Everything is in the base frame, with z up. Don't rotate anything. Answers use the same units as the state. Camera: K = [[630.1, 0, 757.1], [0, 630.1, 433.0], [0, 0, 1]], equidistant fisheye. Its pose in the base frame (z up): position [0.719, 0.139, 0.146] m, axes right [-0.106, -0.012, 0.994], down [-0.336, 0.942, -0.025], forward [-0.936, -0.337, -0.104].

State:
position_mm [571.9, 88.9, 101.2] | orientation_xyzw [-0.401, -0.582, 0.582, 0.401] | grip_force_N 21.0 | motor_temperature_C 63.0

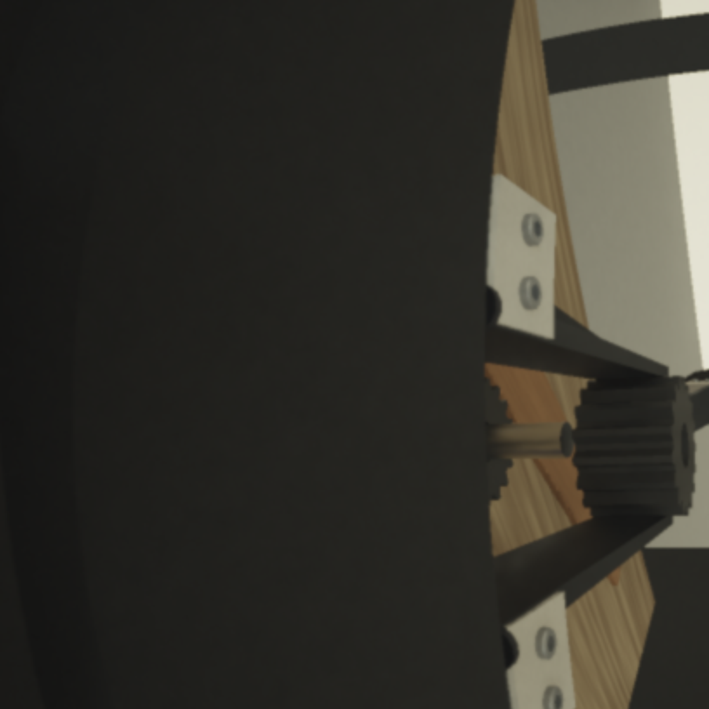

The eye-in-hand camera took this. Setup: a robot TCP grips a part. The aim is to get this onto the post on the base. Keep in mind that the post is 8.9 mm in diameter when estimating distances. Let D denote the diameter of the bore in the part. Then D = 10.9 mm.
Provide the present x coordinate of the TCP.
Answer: 571.9

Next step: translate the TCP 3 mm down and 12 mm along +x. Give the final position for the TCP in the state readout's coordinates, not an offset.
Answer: [583.9, 88.9, 98.2]

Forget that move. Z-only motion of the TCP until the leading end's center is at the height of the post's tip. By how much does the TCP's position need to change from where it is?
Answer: [0.0, 0.0, -6.4]
